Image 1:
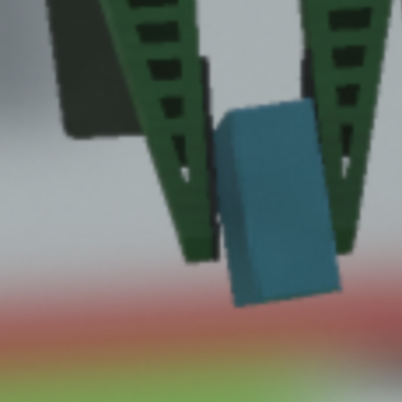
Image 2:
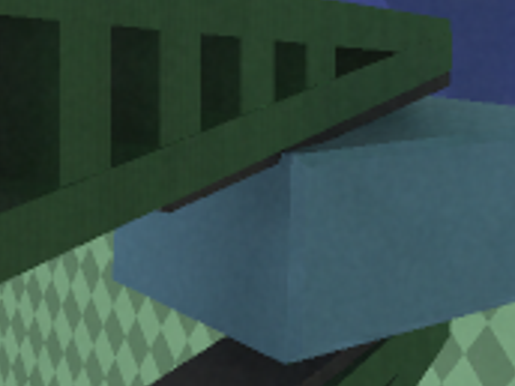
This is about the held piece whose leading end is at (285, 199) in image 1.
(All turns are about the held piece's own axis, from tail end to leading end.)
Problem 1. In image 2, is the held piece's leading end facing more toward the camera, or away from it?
Away
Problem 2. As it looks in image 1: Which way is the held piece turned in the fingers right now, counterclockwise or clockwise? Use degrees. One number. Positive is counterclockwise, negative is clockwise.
+6
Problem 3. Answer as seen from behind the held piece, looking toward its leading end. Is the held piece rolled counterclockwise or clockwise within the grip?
Clockwise
